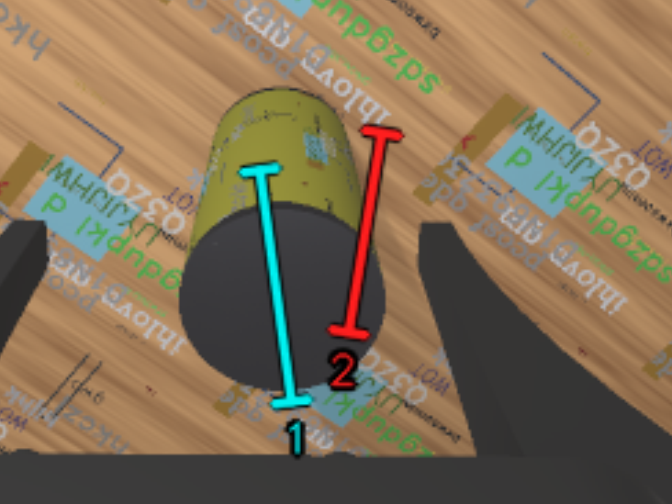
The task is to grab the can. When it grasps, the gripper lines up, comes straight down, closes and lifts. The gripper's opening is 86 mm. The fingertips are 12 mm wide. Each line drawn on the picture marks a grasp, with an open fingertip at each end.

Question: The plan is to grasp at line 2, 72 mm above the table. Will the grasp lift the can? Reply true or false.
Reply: false
